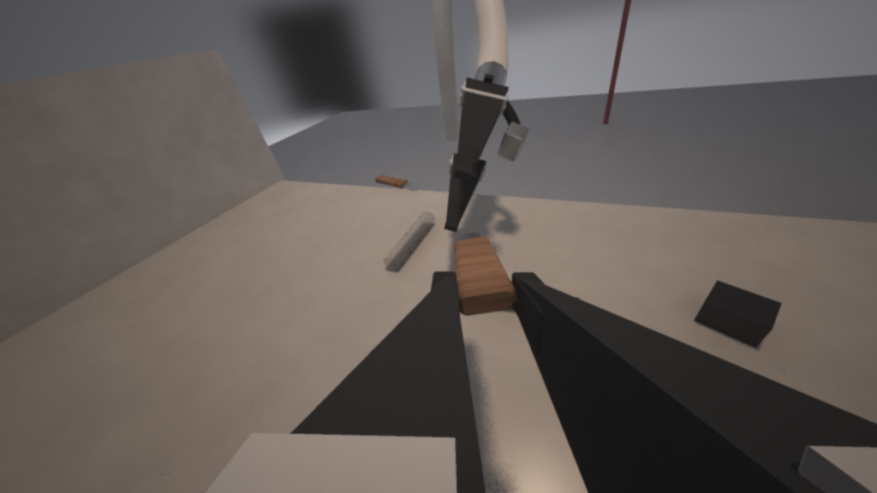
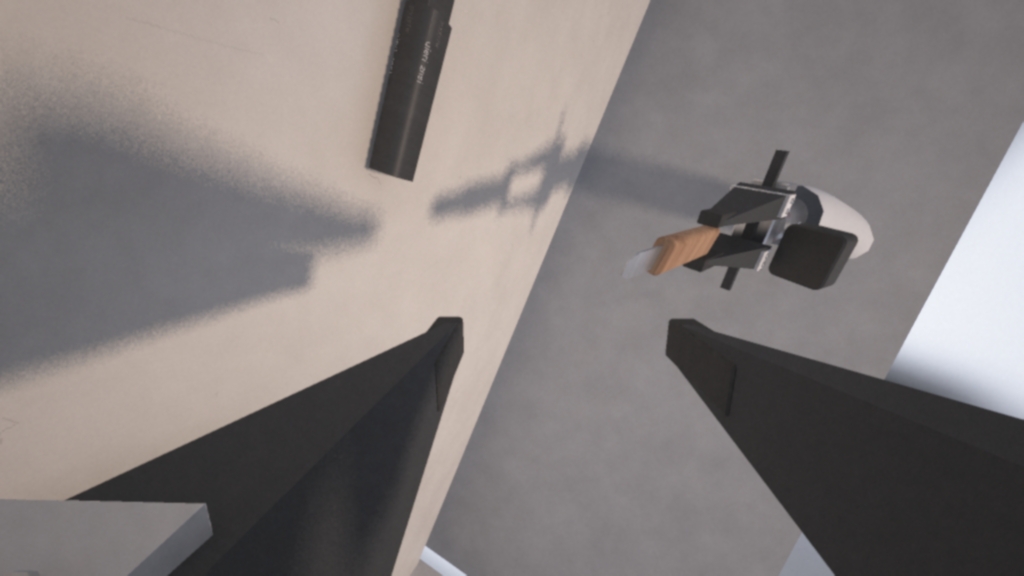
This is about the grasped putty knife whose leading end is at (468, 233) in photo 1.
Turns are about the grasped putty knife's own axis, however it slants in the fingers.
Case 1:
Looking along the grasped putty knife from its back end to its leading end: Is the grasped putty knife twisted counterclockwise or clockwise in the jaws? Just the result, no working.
counterclockwise

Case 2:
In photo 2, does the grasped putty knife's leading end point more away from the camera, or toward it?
toward

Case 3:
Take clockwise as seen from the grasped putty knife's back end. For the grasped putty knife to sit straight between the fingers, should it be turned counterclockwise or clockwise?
clockwise
